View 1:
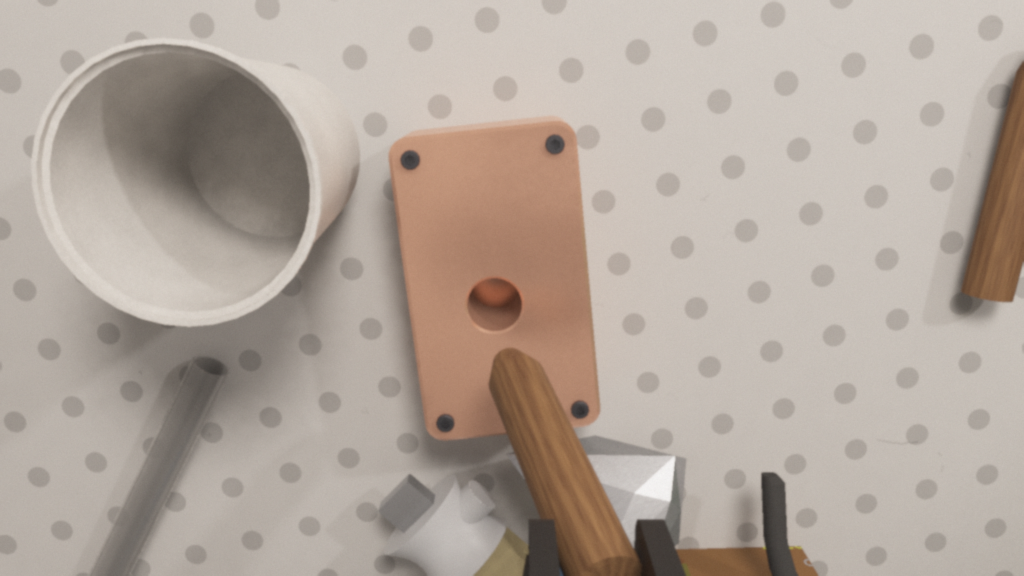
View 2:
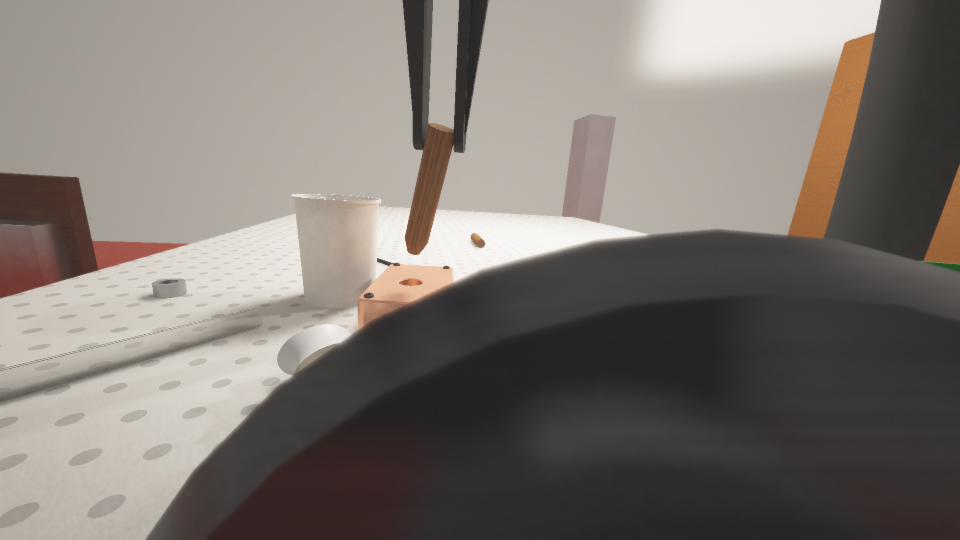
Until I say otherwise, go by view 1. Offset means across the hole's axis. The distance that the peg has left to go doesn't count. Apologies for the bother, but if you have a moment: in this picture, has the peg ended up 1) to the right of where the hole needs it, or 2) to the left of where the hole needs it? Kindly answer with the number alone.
1

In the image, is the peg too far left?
No

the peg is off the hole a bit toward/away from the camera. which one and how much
away, 7.7 mm

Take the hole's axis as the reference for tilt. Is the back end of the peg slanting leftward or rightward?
It slants rightward.

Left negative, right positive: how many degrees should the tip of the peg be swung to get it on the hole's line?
15°

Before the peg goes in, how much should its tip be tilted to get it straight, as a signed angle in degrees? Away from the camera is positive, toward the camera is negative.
+16°

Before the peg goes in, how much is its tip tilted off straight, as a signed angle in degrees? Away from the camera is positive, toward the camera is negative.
-16°
